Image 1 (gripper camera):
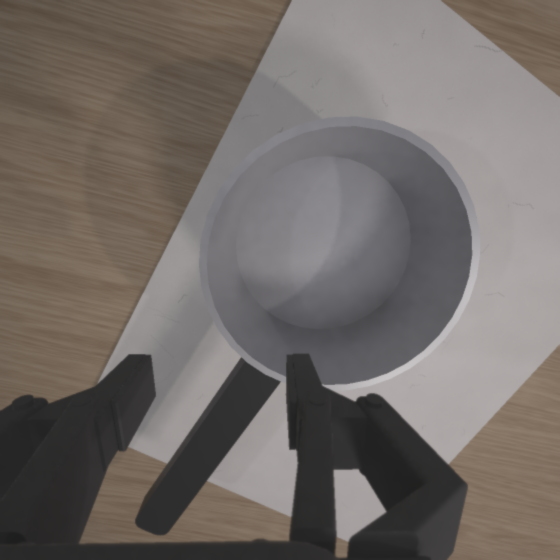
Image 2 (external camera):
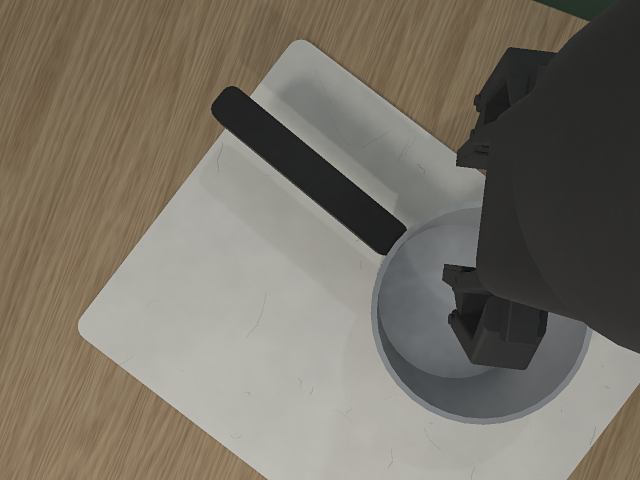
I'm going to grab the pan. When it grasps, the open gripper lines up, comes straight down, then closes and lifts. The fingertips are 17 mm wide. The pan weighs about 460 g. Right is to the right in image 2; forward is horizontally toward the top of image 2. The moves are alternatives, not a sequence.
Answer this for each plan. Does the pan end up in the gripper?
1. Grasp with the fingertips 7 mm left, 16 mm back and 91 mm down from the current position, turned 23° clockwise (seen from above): No.
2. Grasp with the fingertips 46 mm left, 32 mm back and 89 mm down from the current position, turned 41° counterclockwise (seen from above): No.
